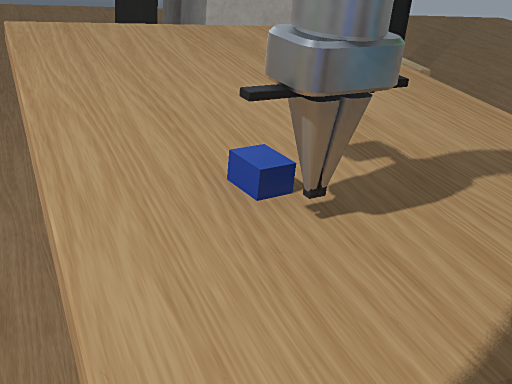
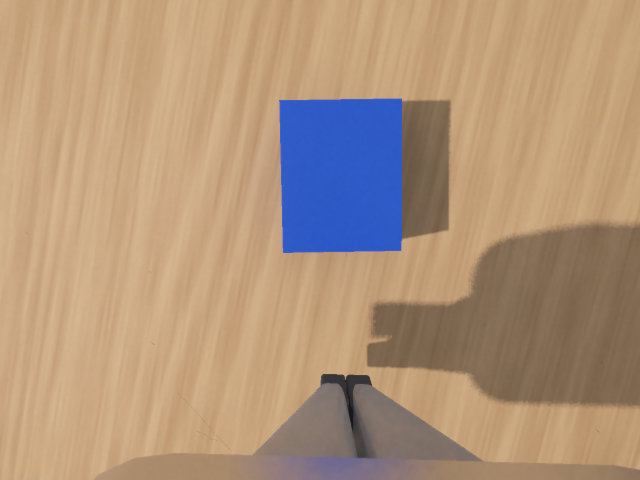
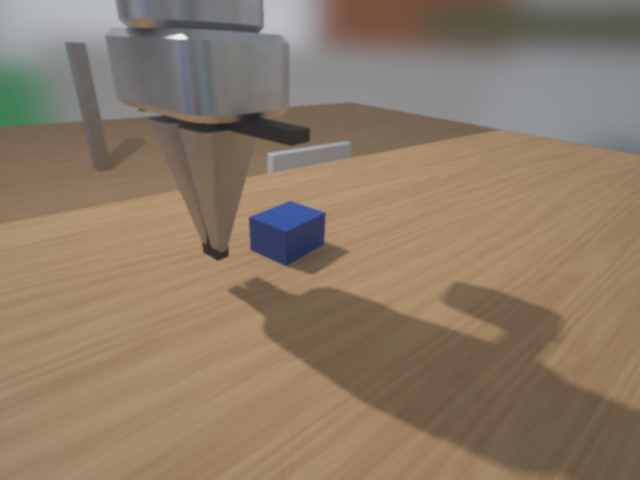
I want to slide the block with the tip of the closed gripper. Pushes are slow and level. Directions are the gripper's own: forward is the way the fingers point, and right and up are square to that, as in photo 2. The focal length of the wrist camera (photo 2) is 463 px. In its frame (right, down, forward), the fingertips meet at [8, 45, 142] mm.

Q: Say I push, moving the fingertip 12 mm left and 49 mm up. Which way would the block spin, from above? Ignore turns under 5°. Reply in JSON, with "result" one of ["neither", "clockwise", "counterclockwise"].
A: {"result": "clockwise"}
